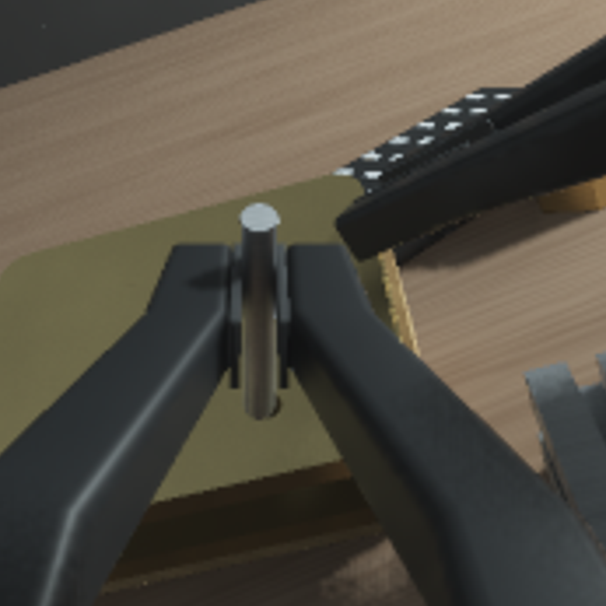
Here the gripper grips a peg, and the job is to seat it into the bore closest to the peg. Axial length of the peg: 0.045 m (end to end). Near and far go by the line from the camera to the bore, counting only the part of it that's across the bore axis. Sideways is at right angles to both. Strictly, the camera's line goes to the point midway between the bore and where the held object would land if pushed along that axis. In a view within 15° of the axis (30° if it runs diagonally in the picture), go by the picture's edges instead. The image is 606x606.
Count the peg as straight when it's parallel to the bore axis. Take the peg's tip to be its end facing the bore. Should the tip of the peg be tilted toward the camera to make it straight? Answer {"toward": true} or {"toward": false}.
{"toward": true}
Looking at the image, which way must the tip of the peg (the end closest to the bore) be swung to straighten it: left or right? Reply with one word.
right
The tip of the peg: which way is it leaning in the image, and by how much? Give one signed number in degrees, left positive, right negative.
14°
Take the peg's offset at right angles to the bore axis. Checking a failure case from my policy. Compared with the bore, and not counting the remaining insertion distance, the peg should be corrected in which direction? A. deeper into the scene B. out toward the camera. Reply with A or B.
A
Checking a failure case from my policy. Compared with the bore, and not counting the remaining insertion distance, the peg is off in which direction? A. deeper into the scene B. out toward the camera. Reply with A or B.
B
